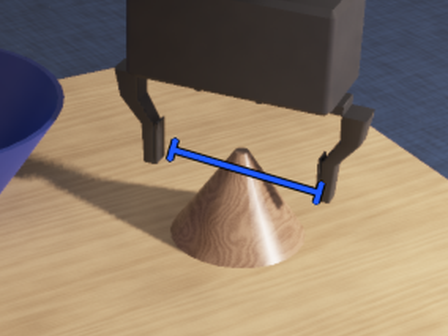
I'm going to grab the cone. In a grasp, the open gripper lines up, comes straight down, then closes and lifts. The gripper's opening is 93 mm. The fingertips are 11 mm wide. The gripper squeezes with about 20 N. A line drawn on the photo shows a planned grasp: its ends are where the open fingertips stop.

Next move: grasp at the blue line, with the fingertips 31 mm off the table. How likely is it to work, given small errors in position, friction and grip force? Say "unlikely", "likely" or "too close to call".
unlikely
